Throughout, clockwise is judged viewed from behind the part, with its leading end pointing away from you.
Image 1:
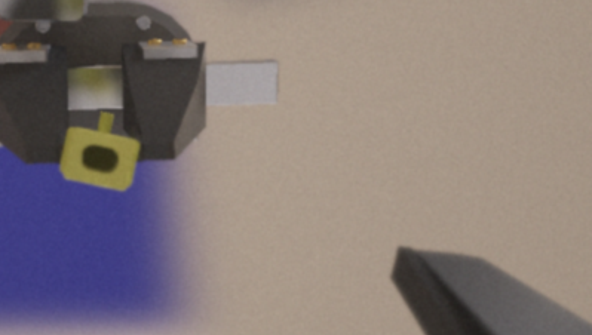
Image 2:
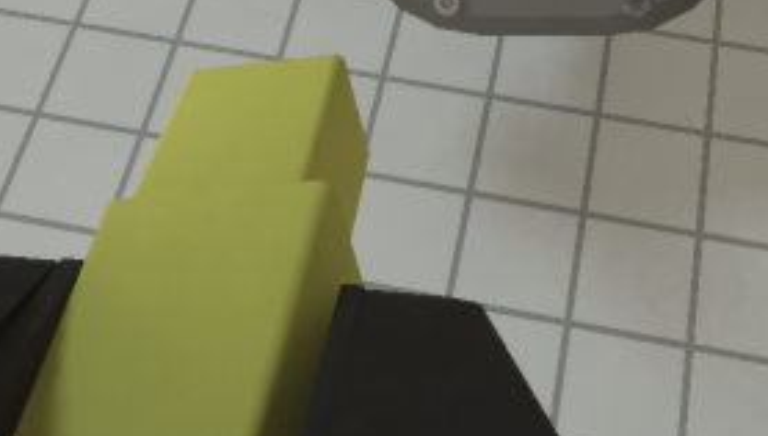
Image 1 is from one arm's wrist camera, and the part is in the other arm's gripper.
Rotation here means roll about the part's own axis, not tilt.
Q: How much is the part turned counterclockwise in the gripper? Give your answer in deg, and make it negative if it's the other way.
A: 14
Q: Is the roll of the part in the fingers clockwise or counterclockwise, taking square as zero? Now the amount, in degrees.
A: counterclockwise, 14 degrees
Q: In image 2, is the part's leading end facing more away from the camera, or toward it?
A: away
